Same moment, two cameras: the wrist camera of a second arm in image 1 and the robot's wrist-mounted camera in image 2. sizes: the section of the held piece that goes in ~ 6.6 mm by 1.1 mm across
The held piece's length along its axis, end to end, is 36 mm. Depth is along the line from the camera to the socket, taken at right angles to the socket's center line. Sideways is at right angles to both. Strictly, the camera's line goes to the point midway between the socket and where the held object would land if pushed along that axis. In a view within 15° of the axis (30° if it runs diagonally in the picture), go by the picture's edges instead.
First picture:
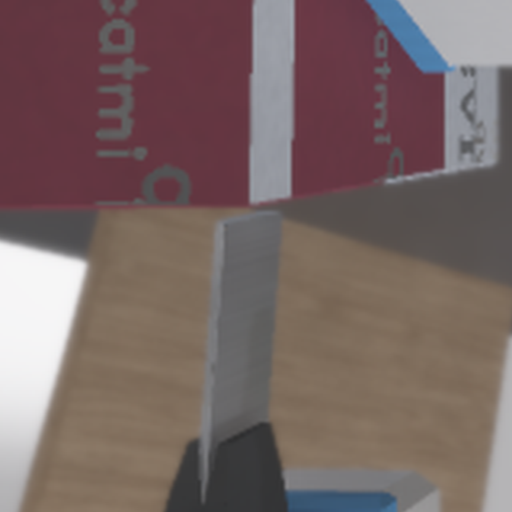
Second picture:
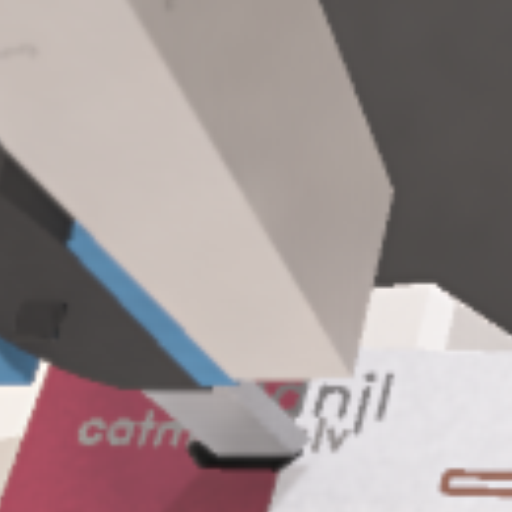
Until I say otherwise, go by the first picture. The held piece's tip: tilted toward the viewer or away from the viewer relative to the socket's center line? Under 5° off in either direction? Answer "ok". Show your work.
Tip at (246, 216)
10 mm back along its center line: (233, 389)
If it were straight, that would be at (242, 391)
The difference has a component of 1.8 px away from the viewer
At about 3.29 px/mm, that's 1.8 / 3.29 = 0.5 mm
Its rear end leans asin(0.5 / 10) = 3° that way, so its tip points toward the viewer
So: ok

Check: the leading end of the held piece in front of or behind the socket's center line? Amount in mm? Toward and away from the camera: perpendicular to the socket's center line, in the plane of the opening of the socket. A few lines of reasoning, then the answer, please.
The first picture: tip at (246, 216), socket at (235, 187)
The second picture: tip at (257, 447), socket at (243, 456)
Let g be the gap along the axis, d the offset away from the first picture's camera, and s the offset to the right in the first picture
s ≈ 0.6 mm
In the first picture it looks 1.7 mm out along the axis: 1.0 g - 0.06 d = 1.7
In the second picture it looks -0.2 mm out along the axis: 0.55 g - 0.82 d + 0.18 s = -0.2
Solving: g = 1.8 mm, d = 1.6 mm
So: 1.6 mm behind

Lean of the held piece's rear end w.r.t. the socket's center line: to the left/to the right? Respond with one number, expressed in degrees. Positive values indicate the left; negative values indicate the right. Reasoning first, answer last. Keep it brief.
Tip at (246, 216)
10 mm back along its center line: (233, 389)
If it were straight, that would be at (242, 391)
The difference has a component of 8.8 px to the left
At about 19.14 px/mm, that's 8.8 / 19.14 = 0.5 mm
Its rear end leans asin(0.5 / 10) = 3° that way, so its tip points to the right
So: 3

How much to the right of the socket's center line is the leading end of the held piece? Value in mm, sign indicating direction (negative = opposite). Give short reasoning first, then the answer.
Tip at (246, 216), socket at (235, 187)
Gap along the axis ≈ 1.8 mm
Pushed straight in, it lands at (247, 185)
Its miss has a component of 11.8 px to the right
Scale that way ≈ 19.1 px/mm
Offset = 11.8 / 19.1 = 0.6 mm
So: 0.6
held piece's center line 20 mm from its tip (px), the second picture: (111, 313)
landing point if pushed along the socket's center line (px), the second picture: (268, 458)
